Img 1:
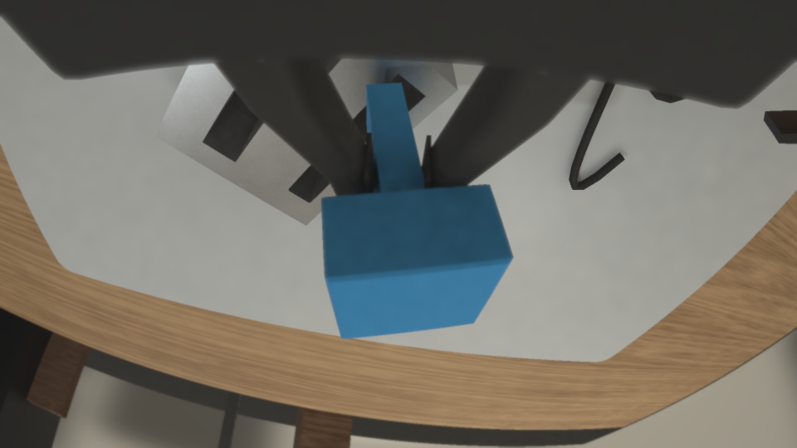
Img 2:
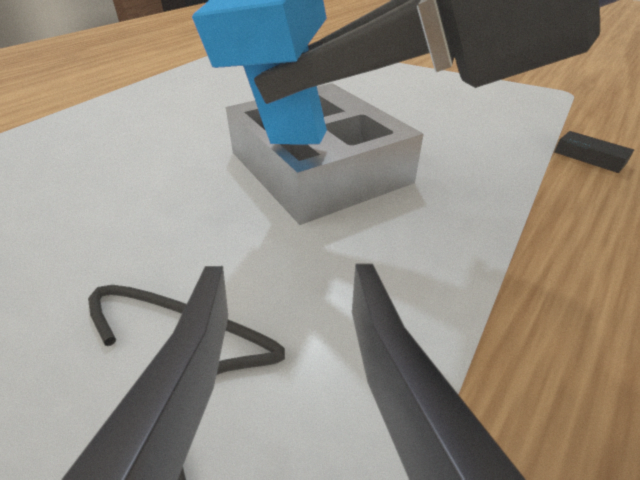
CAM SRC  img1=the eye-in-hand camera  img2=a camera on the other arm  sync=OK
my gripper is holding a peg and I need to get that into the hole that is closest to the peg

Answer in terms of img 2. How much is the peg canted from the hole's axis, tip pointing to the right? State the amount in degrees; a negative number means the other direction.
12

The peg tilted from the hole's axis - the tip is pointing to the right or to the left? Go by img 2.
Right

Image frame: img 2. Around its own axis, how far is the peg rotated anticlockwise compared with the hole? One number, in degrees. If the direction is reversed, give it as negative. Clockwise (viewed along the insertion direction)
40

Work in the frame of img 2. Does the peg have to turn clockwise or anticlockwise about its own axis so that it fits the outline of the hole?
Clockwise

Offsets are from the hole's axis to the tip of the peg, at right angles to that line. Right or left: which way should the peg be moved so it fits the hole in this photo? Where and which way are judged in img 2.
left

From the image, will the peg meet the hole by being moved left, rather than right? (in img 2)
Yes

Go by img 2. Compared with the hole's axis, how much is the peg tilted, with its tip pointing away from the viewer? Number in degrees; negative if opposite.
5

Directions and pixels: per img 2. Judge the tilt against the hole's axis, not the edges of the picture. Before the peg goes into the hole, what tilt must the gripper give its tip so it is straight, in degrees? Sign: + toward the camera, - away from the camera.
+5°
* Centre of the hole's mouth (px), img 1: (383,112)
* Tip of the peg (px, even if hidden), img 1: (382,114)
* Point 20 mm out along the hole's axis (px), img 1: (380,138)
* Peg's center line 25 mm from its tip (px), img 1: (390,158)
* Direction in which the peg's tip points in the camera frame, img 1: [-0.13, -0.82, 0.55]
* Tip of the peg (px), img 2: (298,138)
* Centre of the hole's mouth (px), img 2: (296,146)
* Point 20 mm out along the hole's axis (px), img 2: (294,116)
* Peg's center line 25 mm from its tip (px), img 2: (288,102)
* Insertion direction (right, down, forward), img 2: [0.01, 0.75, 0.66]
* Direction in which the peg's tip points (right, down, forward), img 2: [0.22, 0.66, 0.72]
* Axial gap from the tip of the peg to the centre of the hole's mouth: 5.3 mm
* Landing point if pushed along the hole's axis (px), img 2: (299,146)
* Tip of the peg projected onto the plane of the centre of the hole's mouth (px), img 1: (383,108)

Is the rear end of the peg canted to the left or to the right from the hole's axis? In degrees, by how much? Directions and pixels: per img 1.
10° right

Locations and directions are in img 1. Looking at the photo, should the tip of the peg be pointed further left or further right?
It should be pointed further right.
